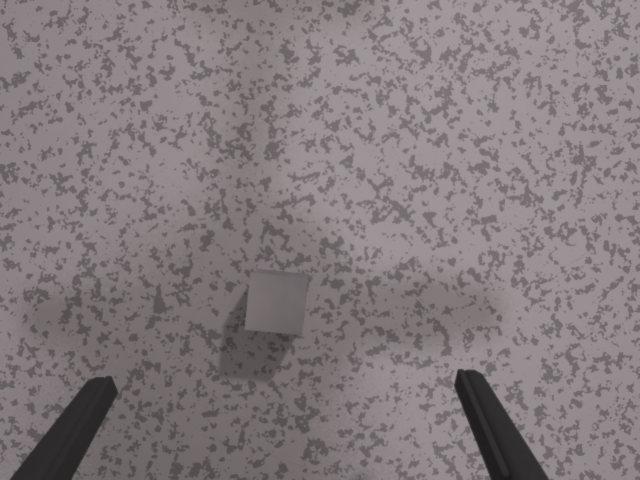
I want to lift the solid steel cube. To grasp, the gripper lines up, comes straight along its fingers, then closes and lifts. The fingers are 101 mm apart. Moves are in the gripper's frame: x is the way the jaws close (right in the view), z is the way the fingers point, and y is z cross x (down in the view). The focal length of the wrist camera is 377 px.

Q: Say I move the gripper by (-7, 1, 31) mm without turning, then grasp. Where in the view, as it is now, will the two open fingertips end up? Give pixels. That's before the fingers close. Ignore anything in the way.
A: (136, 317) and (408, 311)

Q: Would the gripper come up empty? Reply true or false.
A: false

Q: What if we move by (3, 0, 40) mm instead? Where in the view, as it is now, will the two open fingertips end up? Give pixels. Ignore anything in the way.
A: (171, 299) and (430, 295)
